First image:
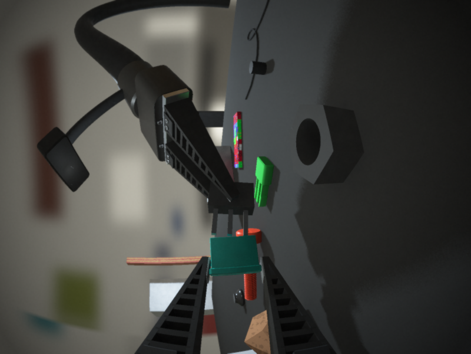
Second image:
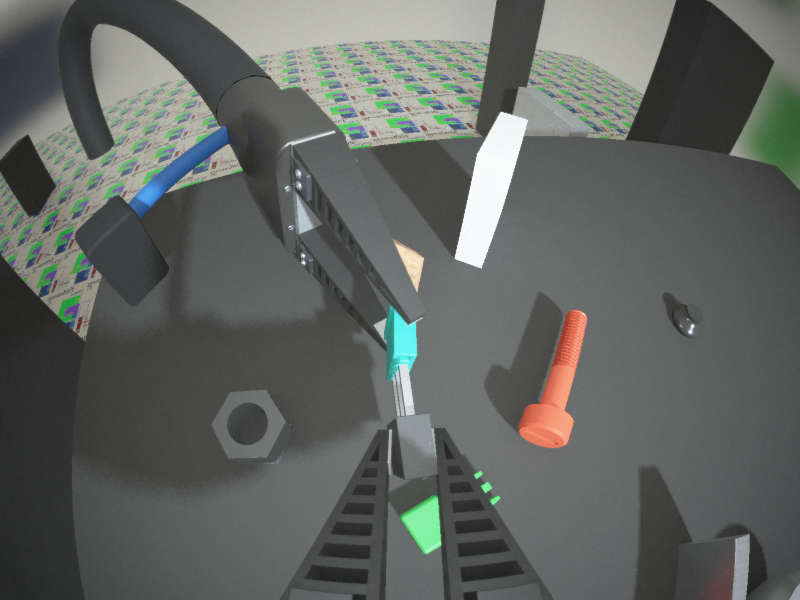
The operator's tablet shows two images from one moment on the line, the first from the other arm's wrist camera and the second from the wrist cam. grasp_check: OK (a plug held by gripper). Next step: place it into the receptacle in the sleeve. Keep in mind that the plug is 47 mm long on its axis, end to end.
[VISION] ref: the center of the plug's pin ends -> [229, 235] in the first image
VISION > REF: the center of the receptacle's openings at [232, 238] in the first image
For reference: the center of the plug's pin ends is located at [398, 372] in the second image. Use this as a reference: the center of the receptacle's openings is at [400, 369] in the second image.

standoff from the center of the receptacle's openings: 2.3 mm
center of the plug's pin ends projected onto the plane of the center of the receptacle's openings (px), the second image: [398, 367]
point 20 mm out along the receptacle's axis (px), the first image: [230, 213]
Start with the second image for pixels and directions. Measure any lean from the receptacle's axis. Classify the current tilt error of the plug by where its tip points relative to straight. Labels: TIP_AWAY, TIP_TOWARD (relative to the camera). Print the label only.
TIP_TOWARD
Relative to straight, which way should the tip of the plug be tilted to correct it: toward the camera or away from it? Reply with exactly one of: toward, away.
away
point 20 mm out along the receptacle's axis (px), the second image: [400, 411]
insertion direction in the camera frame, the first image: [0.09, 0.84, -0.54]
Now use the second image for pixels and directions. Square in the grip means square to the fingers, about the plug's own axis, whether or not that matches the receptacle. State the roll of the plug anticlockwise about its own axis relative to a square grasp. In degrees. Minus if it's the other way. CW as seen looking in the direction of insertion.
-10
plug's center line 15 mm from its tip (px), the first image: [230, 217]
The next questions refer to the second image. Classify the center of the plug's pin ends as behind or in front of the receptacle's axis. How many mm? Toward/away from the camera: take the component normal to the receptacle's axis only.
2.1 mm in front
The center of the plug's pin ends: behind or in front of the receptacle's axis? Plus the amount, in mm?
2.1 mm in front
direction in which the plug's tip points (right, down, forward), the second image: [-0.13, -0.90, 0.41]
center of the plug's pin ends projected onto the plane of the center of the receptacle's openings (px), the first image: [229, 238]
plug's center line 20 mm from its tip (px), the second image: [404, 415]
